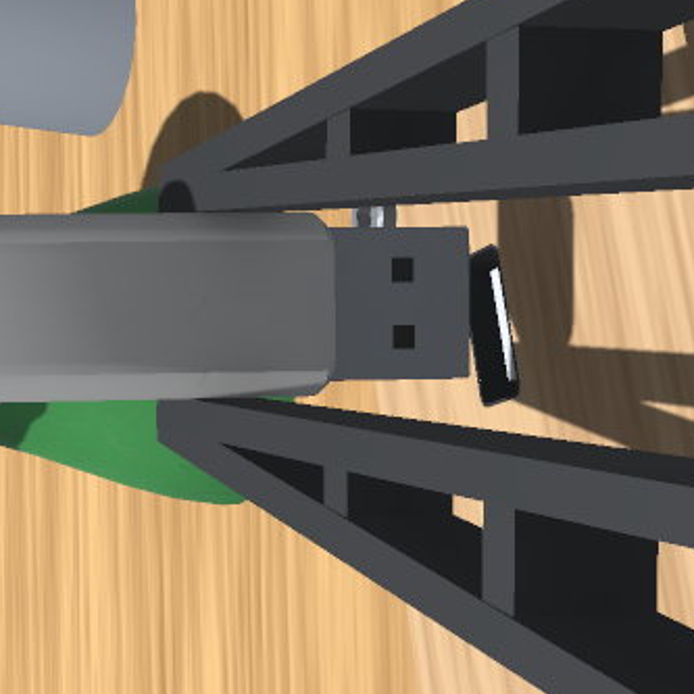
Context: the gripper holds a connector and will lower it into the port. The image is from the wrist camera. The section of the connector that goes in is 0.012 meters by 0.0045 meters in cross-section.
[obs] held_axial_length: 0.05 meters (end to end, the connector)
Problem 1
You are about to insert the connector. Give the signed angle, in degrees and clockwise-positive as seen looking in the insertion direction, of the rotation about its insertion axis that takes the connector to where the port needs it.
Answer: -16°
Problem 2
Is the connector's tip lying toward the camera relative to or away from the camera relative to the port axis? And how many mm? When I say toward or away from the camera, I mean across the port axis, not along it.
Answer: toward, 8.9 mm
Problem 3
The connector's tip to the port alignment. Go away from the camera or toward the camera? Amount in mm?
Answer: away, 8.9 mm
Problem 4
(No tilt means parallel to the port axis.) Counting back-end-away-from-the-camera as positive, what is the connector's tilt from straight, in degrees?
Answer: 2 degrees
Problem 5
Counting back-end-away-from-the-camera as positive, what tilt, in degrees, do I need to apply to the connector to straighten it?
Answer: -2 degrees
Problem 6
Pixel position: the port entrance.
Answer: (489, 326)
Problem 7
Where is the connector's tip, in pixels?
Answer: (456, 301)
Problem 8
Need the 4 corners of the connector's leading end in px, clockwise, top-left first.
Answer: (440, 227), (471, 226), (472, 378), (442, 375)
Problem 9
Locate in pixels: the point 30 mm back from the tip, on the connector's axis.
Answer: (93, 307)
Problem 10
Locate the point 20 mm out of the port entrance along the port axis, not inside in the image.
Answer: (269, 327)
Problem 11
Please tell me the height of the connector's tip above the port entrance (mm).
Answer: 8.5 mm
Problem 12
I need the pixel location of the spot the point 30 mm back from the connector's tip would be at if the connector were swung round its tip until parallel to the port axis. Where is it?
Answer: (98, 303)
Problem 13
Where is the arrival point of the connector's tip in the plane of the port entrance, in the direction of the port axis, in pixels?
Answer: (553, 301)
